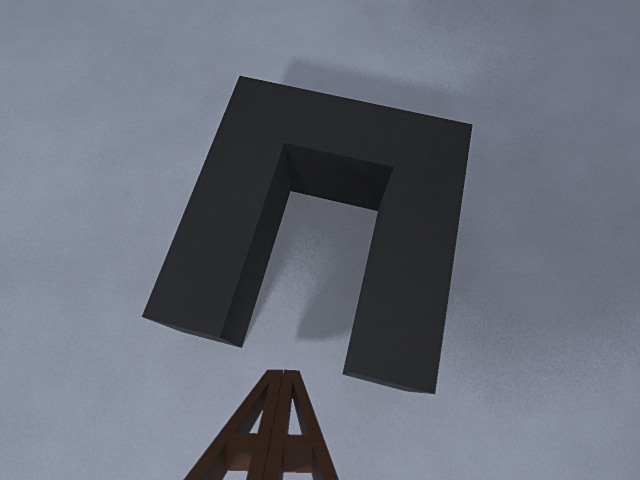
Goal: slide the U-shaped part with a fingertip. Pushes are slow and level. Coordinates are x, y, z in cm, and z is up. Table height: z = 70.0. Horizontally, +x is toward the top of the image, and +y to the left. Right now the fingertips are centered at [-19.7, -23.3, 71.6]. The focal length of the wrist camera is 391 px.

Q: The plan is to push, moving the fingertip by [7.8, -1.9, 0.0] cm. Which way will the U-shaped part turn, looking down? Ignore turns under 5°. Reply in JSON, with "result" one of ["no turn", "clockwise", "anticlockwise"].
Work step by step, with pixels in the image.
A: The push goes from [283, 377] to [345, 141].
In the image, it goes mostly up.
The center of mass is at [325, 217].
The push's line passes through the center of mass.
Pushing up, through the center of mass, slides it with almost no turn.
Answer: {"result": "no turn"}

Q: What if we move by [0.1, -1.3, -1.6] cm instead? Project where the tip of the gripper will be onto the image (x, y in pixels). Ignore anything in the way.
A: [326, 375]

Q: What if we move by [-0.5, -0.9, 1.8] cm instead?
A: [314, 399]
